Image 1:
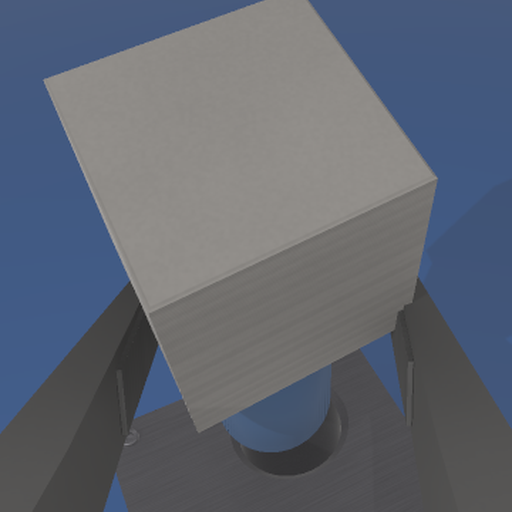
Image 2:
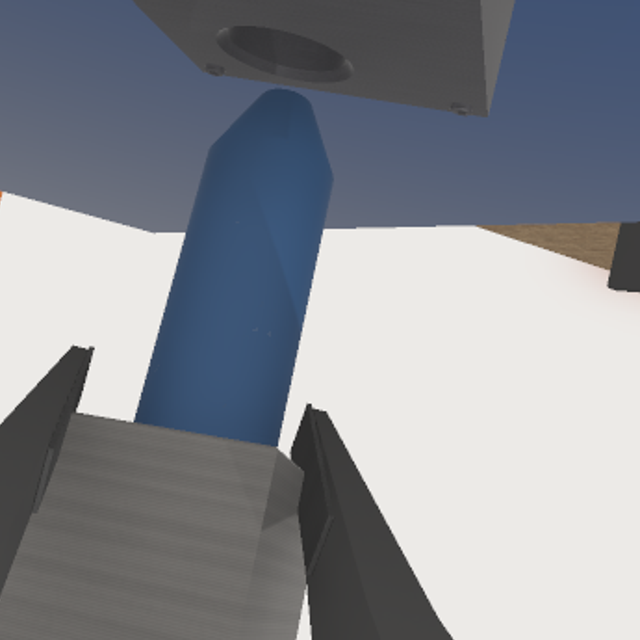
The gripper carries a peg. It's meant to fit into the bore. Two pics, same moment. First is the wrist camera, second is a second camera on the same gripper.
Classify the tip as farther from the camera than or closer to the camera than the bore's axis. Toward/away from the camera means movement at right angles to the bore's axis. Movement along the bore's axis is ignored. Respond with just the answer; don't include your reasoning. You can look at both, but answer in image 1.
closer

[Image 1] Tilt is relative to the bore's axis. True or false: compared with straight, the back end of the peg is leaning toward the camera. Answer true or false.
true

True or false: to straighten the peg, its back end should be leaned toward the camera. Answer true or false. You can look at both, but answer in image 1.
false

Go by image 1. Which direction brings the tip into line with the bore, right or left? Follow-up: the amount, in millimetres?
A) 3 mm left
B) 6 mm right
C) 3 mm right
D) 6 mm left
C
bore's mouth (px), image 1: (289, 424)
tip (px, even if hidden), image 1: (277, 415)
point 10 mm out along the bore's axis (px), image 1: (287, 401)
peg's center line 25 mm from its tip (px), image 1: (271, 380)
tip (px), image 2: (286, 104)
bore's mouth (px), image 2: (284, 56)
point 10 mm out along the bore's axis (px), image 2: (273, 100)
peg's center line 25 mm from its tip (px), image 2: (260, 210)
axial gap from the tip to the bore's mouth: 11 mm
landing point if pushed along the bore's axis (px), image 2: (299, 52)
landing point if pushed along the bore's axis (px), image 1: (280, 442)
